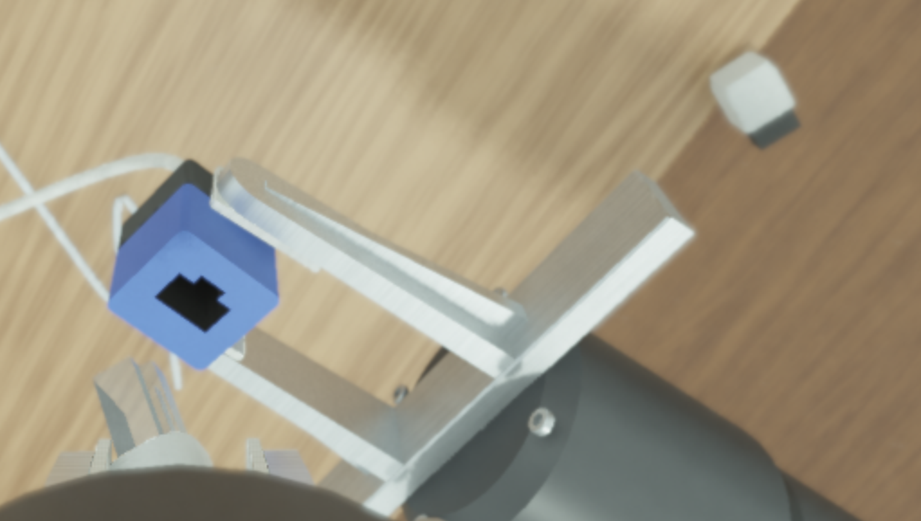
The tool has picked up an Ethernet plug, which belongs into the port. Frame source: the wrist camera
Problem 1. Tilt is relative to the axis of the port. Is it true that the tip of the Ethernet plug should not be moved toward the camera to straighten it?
Yes
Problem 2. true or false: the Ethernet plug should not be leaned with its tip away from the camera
false
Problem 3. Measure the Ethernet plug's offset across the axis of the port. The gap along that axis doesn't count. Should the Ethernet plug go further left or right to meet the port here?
right
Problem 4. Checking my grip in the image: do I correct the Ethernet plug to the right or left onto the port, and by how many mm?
Right, 10 mm
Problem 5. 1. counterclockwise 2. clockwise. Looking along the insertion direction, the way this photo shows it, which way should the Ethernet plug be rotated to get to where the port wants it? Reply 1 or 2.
1
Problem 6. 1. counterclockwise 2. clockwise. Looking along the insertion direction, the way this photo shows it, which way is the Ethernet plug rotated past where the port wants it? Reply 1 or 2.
2
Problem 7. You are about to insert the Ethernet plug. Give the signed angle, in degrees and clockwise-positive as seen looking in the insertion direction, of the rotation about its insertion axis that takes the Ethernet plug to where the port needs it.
-25.0°
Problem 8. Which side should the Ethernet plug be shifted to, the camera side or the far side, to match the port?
The far side, 5 mm.
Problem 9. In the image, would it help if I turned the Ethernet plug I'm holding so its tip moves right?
Yes
